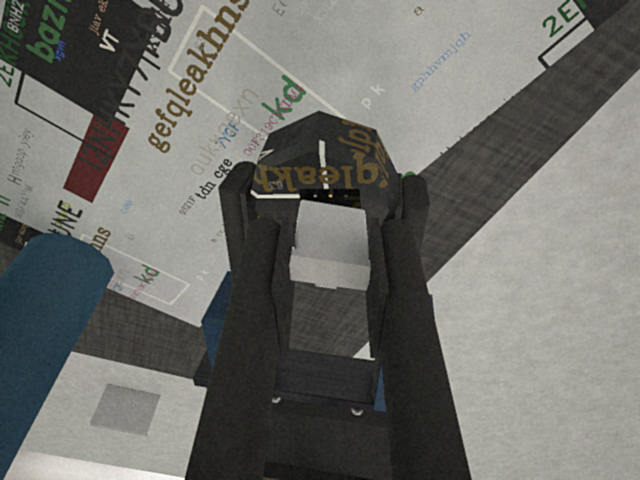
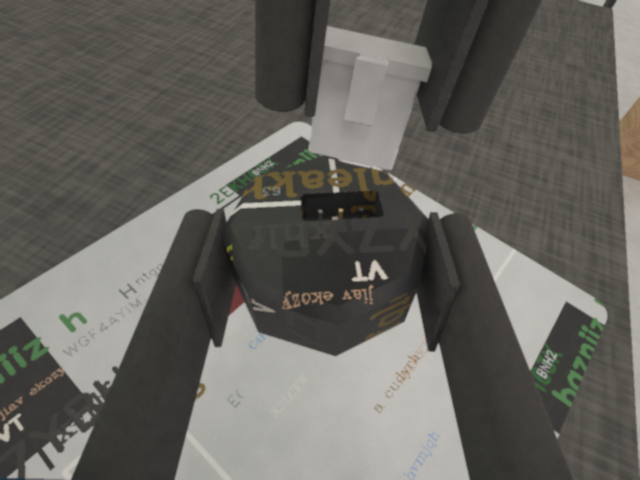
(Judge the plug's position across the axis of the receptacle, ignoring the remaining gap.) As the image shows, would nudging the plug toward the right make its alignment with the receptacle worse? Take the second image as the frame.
Yes

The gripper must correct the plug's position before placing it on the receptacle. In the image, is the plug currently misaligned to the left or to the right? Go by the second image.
To the right

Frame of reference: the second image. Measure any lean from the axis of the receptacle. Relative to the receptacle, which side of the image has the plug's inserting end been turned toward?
Left

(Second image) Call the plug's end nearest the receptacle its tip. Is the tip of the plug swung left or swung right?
It's swung left.

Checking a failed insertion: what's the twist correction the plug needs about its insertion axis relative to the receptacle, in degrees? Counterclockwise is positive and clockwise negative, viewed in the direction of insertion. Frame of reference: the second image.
16.6°

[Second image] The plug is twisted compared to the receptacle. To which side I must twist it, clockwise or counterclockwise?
Counterclockwise

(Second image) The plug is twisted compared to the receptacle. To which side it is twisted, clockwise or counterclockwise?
Clockwise

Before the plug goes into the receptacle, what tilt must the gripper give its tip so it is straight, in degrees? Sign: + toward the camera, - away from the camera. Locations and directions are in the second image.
-4.1°

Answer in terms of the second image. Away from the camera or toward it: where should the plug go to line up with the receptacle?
Toward it

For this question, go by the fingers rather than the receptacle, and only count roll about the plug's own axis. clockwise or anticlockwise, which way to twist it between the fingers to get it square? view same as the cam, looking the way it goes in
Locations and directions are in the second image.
anticlockwise

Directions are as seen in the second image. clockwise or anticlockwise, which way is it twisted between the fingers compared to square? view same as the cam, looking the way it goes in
clockwise
